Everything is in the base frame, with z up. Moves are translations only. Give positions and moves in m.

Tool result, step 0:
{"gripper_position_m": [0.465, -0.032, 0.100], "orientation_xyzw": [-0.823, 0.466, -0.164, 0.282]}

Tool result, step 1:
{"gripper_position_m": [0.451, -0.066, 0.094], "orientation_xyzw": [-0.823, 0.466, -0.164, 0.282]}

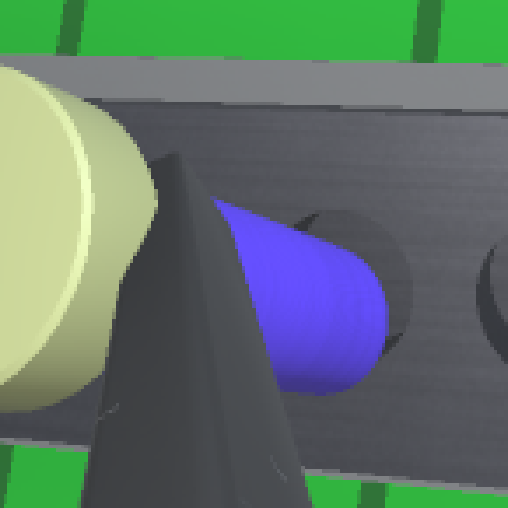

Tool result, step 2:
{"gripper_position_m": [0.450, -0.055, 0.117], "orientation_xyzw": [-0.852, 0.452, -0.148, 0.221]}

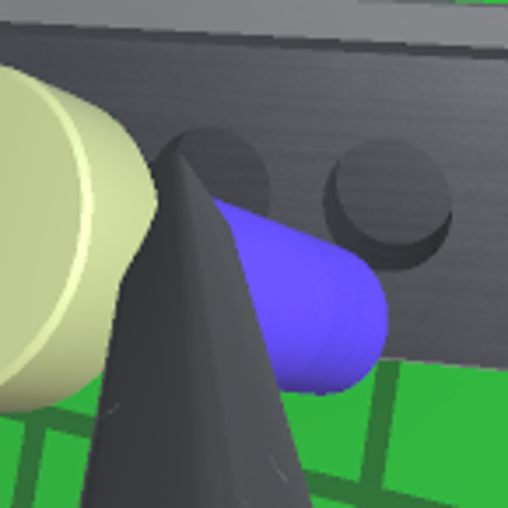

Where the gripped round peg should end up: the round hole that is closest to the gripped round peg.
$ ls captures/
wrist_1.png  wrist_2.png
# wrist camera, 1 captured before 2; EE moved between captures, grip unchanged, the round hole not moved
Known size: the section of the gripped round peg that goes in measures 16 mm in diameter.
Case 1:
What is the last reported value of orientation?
[-0.852, 0.452, -0.148, 0.221]

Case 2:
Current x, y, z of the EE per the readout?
[0.450, -0.055, 0.117]

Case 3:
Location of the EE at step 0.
[0.465, -0.032, 0.100]
